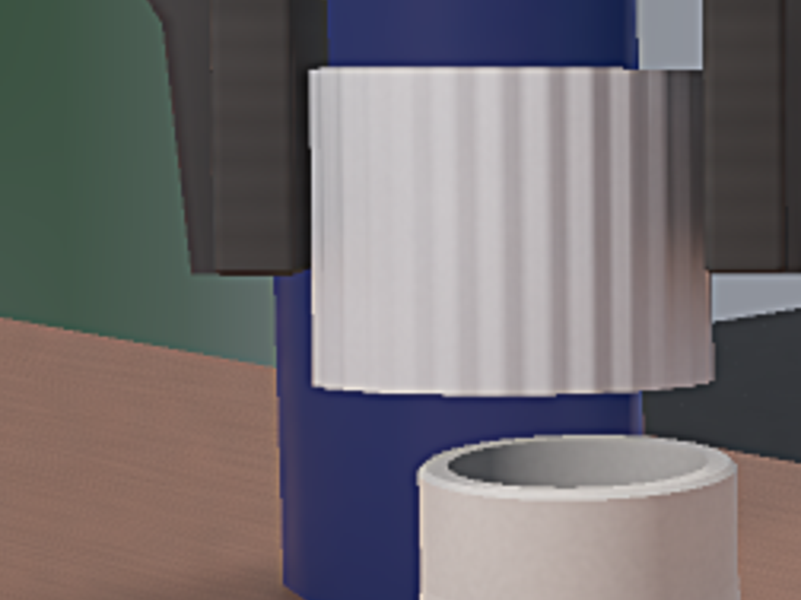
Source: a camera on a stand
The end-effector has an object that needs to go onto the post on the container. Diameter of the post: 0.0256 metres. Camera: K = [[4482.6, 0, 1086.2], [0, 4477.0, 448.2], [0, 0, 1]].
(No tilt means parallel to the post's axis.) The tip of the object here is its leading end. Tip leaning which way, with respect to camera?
Toward the camera.
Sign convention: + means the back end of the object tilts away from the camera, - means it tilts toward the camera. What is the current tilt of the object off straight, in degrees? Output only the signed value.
+6
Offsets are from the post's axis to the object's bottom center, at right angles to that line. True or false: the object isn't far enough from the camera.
False
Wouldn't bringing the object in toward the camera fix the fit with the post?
Yes
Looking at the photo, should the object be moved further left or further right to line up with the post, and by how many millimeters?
Further right, 5.1 mm
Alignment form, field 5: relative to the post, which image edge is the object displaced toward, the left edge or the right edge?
Left edge
